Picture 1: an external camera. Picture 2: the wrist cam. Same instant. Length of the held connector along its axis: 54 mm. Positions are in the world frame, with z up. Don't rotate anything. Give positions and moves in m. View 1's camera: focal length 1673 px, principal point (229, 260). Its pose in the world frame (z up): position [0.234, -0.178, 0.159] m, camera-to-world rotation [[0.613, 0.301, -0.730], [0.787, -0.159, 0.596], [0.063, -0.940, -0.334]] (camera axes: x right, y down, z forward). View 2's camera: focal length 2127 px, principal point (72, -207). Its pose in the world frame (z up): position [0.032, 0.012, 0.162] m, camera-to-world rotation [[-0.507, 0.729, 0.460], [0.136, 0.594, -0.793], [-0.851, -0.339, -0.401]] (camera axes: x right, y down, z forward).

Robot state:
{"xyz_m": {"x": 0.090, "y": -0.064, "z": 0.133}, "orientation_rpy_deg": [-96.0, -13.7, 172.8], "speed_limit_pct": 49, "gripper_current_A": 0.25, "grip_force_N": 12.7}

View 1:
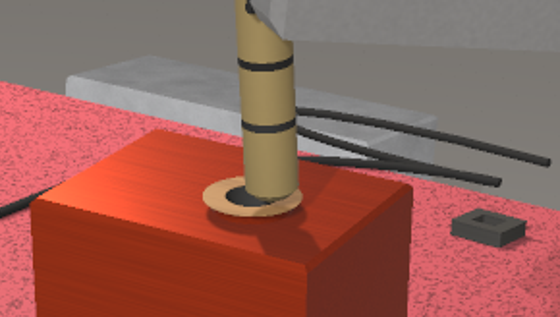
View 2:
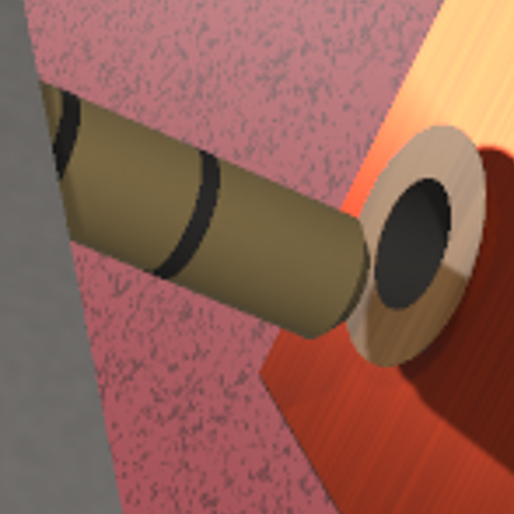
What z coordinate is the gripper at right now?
0.133
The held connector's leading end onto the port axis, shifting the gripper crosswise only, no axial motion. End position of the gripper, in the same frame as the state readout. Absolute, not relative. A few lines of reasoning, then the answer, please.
Now at {"x": 0.090, "y": -0.064, "z": 0.133}
Move by {"x": -0.004, "y": 0.000, "z": 0.000}
x: 0.090 - 0.004 = 0.086
y: -0.064 + 0.000 = -0.064
z: 0.133 + 0.000 = 0.133
Final answer: {"x": 0.086, "y": -0.064, "z": 0.133}
